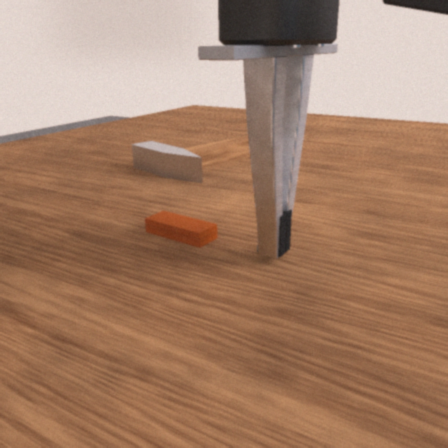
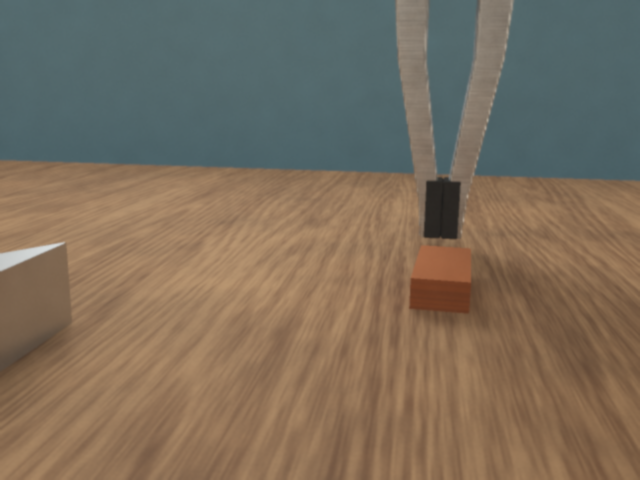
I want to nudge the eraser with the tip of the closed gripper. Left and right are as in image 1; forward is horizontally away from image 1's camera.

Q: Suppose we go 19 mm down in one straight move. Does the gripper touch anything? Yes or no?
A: Yes
